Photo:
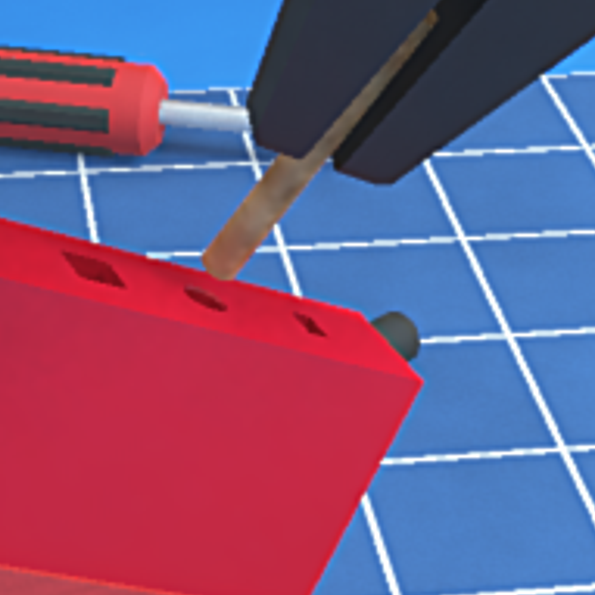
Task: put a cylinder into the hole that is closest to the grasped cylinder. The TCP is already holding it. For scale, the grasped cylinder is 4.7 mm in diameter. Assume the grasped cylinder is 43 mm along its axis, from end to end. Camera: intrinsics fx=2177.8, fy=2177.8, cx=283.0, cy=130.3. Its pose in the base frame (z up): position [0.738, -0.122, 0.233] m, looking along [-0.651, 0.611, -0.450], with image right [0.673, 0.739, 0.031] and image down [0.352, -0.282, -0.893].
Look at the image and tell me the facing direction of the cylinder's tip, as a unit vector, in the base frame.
[-0.46, -0.24, -0.86]
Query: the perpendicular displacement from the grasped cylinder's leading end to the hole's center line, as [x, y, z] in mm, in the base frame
[0.6, -0.2, 0.0]
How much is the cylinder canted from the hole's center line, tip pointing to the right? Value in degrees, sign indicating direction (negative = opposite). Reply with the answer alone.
-9
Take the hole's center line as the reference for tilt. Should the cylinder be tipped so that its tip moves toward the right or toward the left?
Its tip should move toward the right.
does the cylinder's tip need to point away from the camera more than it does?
no
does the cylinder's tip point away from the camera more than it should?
yes
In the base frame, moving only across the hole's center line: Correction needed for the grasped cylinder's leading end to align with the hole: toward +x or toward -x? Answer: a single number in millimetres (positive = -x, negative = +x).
-0.6
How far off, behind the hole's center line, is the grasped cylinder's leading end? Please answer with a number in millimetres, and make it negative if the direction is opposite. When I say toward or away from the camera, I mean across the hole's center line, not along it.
0.5
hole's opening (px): (205, 298)
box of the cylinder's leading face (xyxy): [201, 250, 235, 280]
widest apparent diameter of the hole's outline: 43 px
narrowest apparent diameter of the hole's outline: 13 px
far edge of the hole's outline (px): (208, 292)
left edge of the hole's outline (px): (186, 288)
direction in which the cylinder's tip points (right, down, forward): [-0.51, 0.67, 0.53]
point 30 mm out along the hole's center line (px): (315, 75)
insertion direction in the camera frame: [-0.43, 0.87, 0.23]
